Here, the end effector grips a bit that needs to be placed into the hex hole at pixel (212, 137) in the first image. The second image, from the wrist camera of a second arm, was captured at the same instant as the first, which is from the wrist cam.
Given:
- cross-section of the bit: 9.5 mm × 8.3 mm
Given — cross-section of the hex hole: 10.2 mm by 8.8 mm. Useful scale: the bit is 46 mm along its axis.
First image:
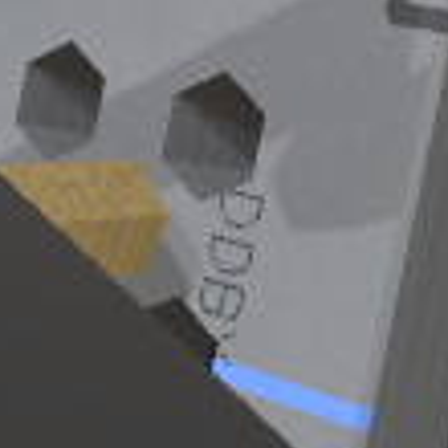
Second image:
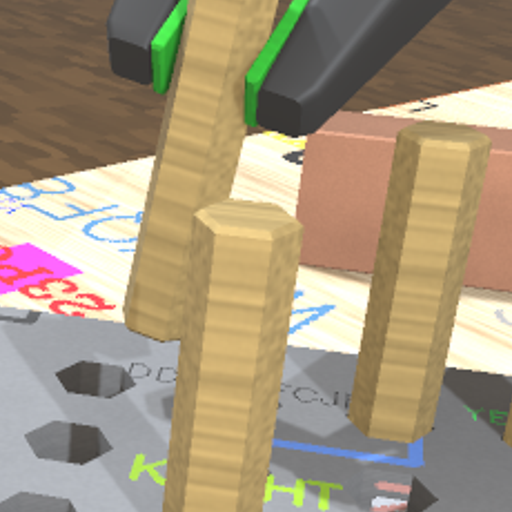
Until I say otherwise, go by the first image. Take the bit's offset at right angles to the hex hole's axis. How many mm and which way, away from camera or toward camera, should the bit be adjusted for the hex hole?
0.6 mm toward the camera.

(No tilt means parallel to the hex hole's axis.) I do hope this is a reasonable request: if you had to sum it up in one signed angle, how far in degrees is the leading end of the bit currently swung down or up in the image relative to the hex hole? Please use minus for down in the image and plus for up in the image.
+6.7°

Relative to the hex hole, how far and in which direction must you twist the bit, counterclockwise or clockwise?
Twist it 15.4° counterclockwise.

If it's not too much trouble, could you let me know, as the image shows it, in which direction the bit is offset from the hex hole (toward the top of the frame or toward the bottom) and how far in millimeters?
Toward the bottom of the frame, 6.8 mm

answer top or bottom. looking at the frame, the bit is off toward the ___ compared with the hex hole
bottom

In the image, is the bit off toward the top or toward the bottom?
Bottom
